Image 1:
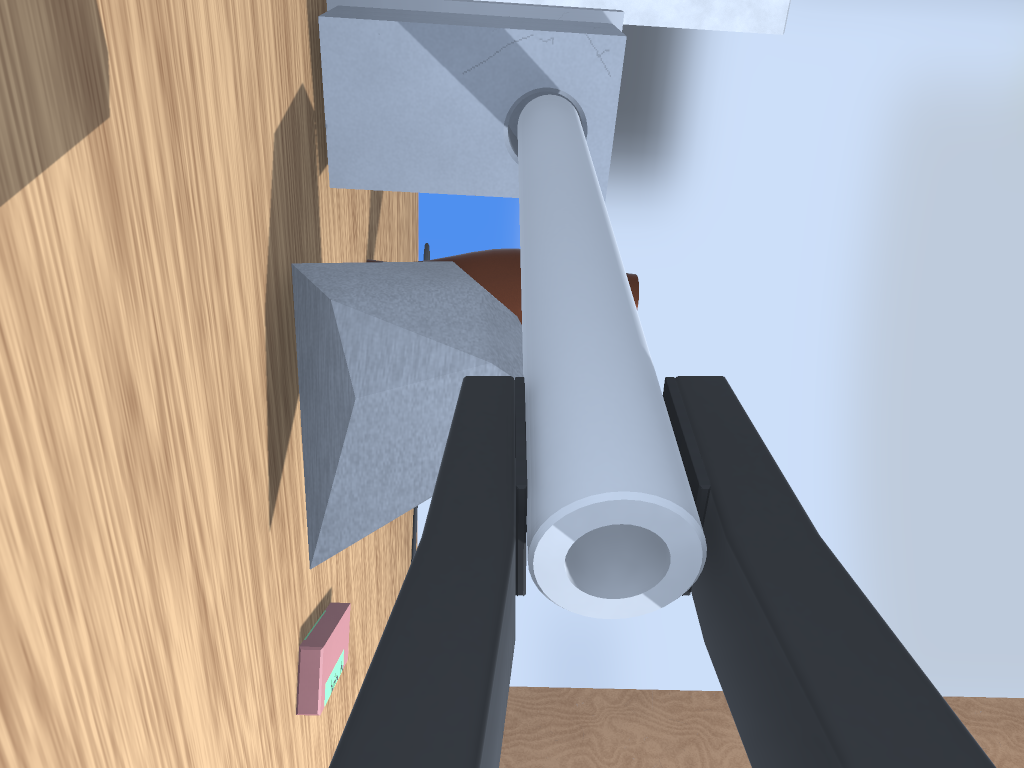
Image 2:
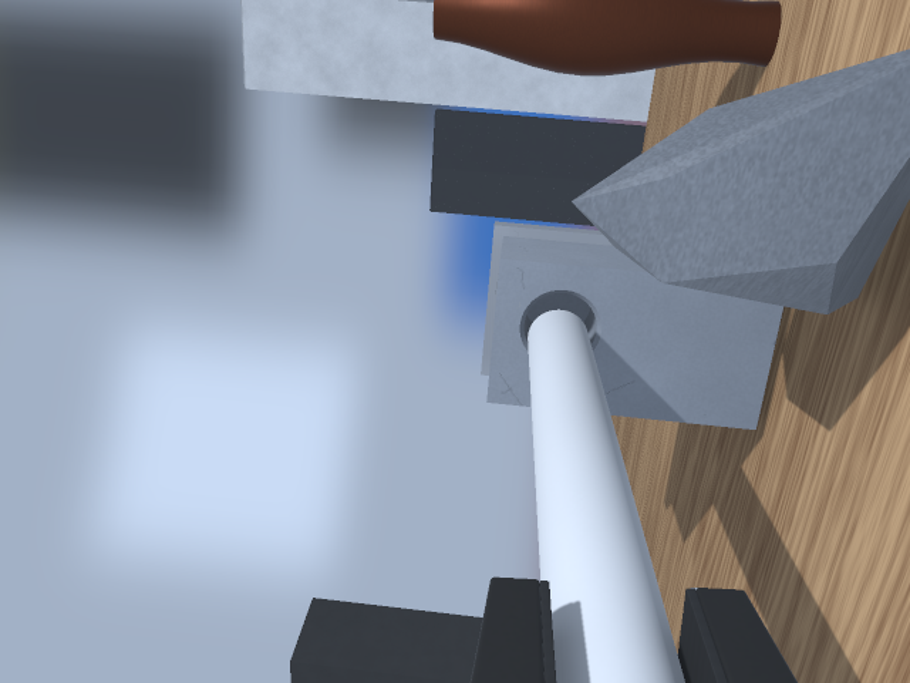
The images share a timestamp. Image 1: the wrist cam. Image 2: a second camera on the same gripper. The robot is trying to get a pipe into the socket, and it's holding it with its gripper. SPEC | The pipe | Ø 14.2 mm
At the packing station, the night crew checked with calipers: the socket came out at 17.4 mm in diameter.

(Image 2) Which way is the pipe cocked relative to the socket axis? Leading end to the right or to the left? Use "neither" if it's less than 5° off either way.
neither
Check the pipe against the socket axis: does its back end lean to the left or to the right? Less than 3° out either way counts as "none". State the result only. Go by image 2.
none
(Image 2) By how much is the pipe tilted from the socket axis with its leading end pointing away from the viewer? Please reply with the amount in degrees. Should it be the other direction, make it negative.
1
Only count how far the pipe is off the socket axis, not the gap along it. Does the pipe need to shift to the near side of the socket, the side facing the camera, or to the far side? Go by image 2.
near
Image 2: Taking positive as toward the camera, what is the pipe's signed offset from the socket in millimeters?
-1.5 mm
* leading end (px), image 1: (548, 127)
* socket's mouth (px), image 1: (545, 132)
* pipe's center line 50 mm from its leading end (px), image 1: (560, 203)
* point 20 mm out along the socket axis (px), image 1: (550, 155)
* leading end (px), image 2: (557, 338)
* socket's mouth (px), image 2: (560, 328)
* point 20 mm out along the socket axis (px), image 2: (563, 359)
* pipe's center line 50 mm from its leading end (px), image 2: (572, 427)
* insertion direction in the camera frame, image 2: [0.09, -0.34, 0.94]
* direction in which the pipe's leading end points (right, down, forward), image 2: [0.07, -0.32, 0.94]
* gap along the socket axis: 0.0024 m
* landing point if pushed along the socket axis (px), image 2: (557, 335)
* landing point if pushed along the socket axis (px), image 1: (548, 124)
